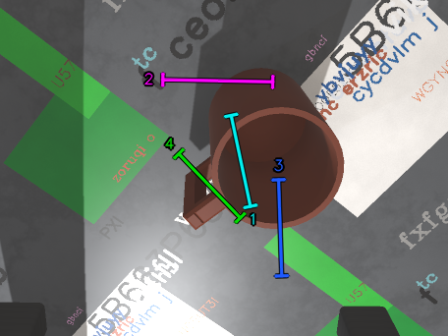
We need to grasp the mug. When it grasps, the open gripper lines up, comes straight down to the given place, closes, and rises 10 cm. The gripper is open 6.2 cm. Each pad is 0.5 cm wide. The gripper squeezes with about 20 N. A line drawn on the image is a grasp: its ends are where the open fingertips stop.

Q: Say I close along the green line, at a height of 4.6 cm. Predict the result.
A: It's held firmly, and lifts cleanly.
